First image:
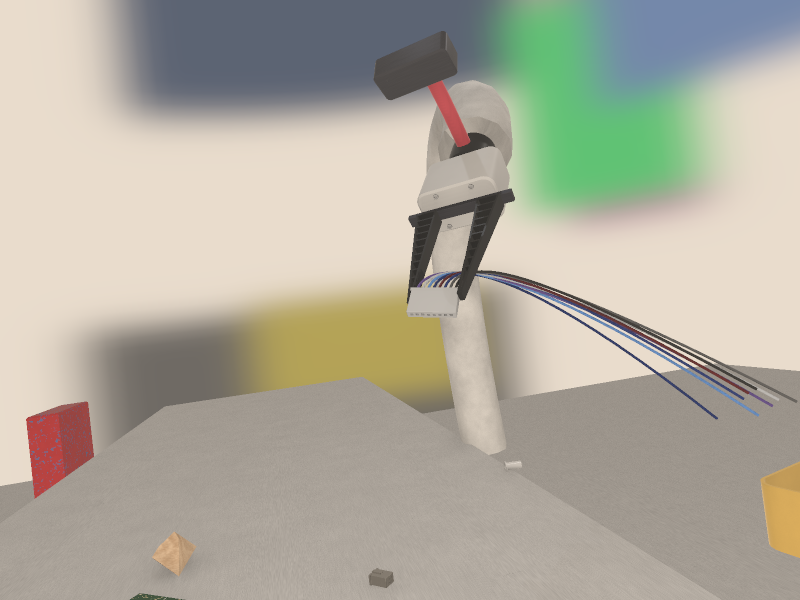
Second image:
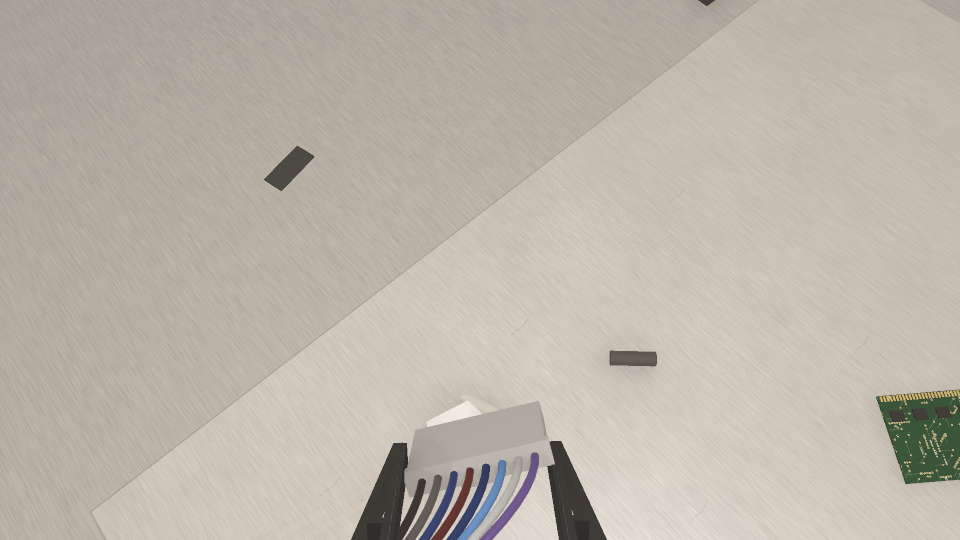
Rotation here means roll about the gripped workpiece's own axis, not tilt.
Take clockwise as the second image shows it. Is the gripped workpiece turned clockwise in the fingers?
No
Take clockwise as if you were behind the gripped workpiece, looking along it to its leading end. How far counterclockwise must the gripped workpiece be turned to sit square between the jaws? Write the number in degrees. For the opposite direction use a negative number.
-14
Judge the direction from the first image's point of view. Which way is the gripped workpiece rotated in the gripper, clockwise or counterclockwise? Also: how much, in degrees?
Clockwise, 14 degrees
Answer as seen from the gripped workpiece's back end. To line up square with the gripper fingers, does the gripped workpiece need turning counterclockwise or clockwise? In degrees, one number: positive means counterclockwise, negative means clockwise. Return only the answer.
-14
